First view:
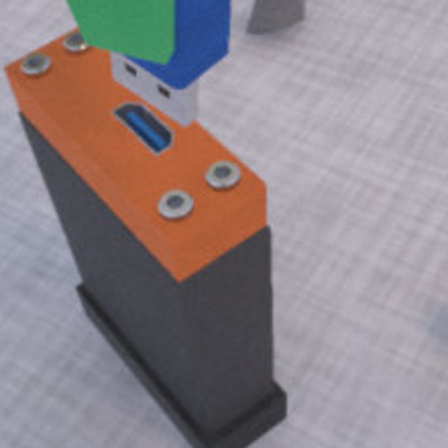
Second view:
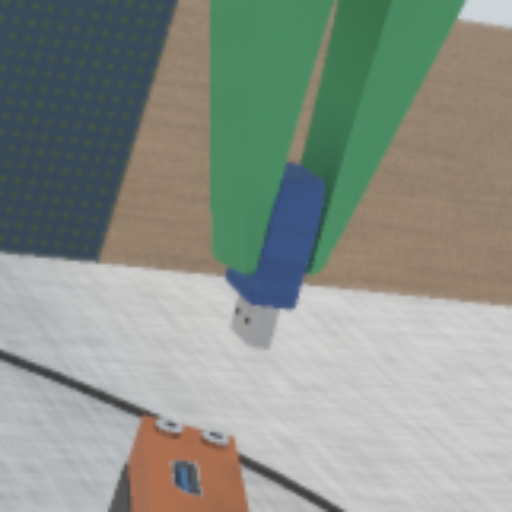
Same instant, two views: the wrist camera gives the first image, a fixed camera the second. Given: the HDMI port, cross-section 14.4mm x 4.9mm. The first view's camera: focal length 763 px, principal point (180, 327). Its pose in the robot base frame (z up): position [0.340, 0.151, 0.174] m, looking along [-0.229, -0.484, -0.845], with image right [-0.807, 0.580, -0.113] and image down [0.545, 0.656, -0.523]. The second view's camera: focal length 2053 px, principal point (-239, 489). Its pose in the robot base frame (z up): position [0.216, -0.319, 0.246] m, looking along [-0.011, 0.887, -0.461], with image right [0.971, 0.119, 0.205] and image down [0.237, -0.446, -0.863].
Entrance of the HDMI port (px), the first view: (145, 125)
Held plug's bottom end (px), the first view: (159, 95)
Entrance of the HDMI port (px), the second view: (185, 476)
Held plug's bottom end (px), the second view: (247, 337)
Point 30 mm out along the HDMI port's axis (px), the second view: (232, 341)
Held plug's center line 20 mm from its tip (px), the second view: (272, 242)
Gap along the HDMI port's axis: 24 mm
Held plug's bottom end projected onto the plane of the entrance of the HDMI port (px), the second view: (211, 442)
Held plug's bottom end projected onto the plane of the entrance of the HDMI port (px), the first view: (179, 207)

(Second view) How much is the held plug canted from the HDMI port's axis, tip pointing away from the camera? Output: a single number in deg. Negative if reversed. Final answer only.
-5

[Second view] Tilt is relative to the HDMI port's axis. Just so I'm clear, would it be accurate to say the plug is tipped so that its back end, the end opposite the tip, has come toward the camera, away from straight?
No

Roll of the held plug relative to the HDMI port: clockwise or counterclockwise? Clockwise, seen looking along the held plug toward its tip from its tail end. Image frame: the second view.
Counterclockwise

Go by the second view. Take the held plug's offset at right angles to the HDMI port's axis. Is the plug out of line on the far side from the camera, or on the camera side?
On the far side from the camera, 21 mm.

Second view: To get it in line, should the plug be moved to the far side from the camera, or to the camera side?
To the camera side, 21 mm.

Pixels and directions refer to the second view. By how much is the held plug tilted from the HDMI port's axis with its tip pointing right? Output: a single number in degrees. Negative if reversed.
4

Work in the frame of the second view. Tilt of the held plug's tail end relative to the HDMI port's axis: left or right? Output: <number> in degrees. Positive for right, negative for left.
-4

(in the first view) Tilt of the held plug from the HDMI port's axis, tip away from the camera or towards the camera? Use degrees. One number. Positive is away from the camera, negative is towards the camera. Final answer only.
3

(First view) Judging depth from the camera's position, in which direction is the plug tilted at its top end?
Toward the camera's position

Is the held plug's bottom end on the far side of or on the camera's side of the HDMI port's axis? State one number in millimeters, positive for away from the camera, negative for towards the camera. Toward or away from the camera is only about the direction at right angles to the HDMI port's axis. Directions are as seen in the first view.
-21
